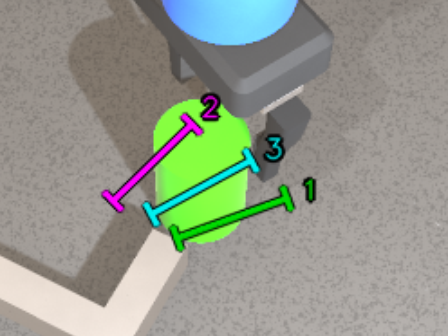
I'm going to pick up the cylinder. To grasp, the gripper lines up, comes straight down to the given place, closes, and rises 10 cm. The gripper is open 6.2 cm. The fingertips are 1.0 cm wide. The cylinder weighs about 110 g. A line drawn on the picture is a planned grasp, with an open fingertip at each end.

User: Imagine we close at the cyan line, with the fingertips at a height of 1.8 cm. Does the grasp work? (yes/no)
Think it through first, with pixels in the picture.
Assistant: Open fingertips: [151, 214] and [251, 160]
Way in: clear.
The fingers overlap it by 4.8 cm from their tips.
Width at the pads: 4.7 cm
Once gripped, the pads press on it head-on.
Weight: about 110 g
Center of mass: [201, 172], 0.0 cm horizontally from the middle of where it's gripped
The pads can hold that.
Answer: yes
